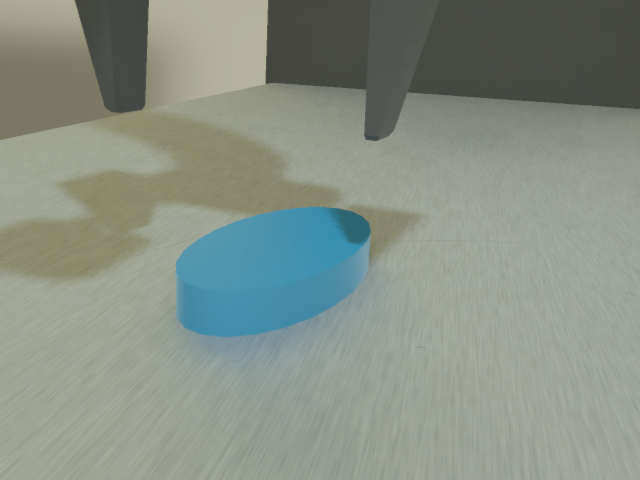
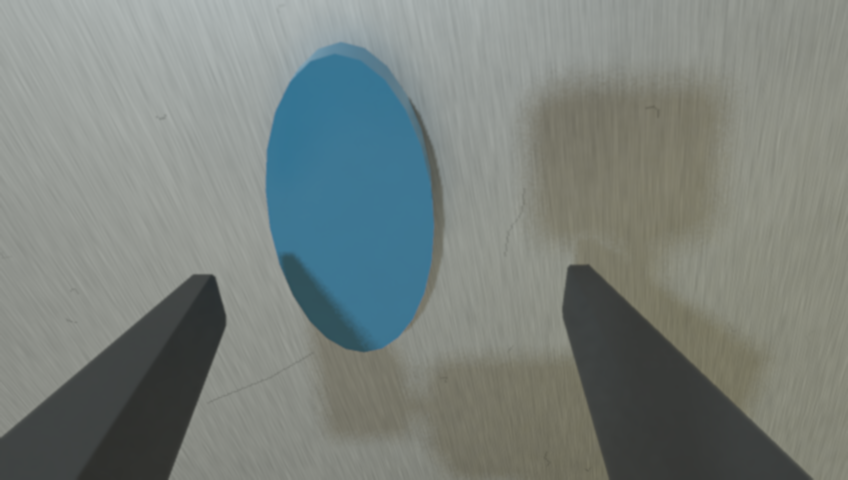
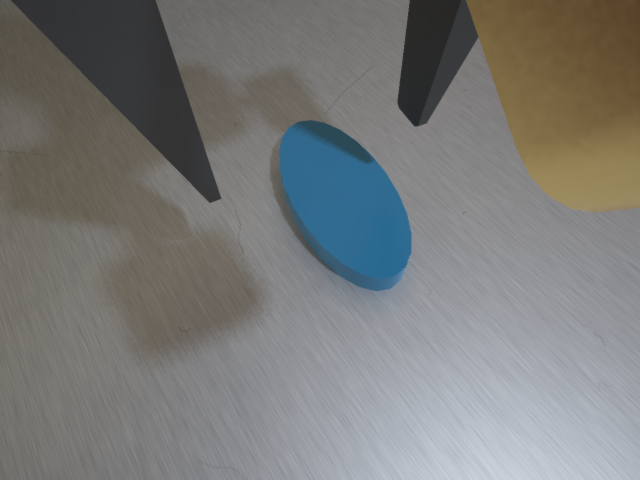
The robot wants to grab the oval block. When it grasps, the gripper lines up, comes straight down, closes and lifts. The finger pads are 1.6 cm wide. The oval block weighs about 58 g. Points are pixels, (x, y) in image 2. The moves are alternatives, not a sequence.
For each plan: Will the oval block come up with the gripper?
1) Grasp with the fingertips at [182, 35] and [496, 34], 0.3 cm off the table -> No
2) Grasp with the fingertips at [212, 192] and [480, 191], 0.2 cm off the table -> Yes
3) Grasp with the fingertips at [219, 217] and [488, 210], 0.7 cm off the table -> Yes
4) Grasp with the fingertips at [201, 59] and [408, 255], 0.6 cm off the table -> No
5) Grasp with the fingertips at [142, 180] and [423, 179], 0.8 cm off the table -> No
